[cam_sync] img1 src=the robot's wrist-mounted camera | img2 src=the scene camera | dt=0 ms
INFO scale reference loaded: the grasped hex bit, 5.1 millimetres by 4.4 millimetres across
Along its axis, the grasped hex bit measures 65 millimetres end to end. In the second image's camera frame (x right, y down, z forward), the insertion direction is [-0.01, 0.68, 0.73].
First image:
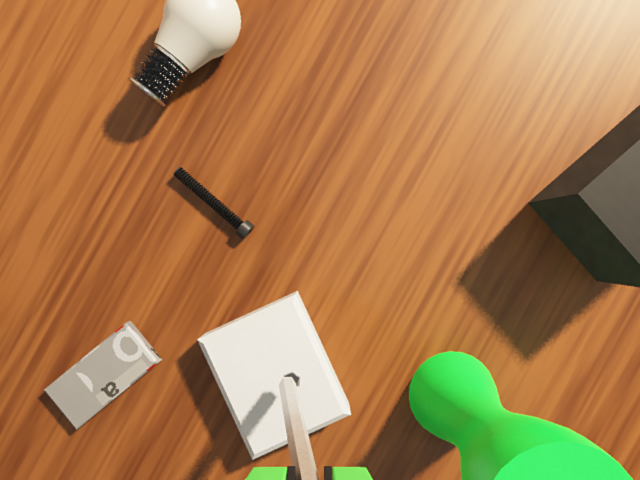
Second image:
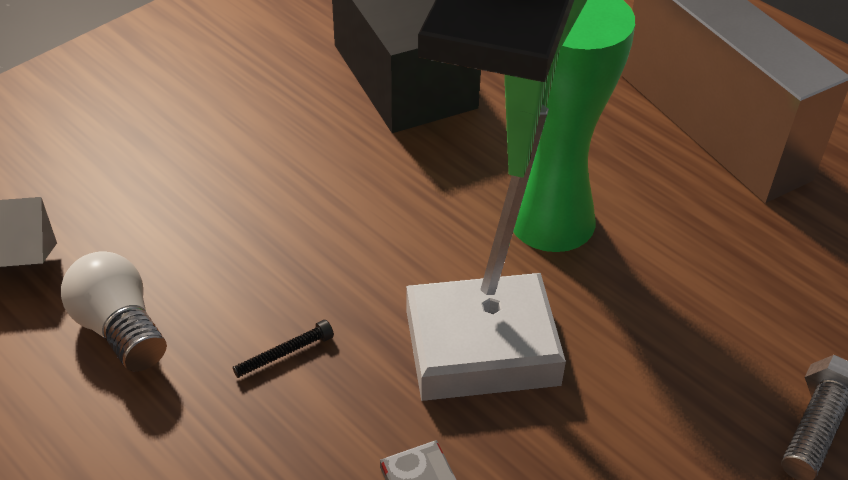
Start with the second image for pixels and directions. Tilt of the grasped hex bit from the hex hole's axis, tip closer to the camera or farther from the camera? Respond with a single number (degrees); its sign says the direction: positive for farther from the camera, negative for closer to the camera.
-7
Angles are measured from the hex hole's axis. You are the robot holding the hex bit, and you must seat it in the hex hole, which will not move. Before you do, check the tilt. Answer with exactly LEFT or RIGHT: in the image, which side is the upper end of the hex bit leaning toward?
RIGHT
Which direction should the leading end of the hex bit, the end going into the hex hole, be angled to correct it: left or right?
right
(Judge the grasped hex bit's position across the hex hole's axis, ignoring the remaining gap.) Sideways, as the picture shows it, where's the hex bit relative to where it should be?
Too far left
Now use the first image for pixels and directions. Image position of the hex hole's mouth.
[290, 381]
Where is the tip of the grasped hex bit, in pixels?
[287, 383]
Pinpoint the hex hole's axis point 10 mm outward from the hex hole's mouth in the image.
[288, 390]
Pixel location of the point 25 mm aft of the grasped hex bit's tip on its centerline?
[294, 421]
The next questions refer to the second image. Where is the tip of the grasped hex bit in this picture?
[488, 290]
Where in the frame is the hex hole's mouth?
[491, 306]
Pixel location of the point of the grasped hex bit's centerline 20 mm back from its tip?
[502, 239]
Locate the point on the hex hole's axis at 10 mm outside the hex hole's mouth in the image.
[493, 284]
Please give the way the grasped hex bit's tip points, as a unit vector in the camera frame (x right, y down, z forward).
[-0.16, 0.74, 0.65]
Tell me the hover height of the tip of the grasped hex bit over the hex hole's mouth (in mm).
8
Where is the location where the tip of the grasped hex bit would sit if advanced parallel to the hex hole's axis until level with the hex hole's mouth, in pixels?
[486, 306]
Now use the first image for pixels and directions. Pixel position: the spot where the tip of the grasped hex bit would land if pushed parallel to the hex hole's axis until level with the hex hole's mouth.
[288, 377]
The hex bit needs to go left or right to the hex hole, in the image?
Right
